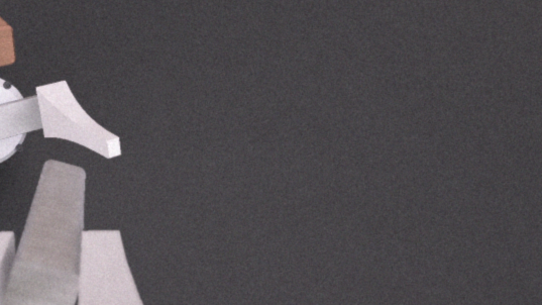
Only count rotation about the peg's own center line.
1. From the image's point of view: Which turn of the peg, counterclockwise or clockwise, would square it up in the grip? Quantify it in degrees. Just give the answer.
16.5 deg counterclockwise
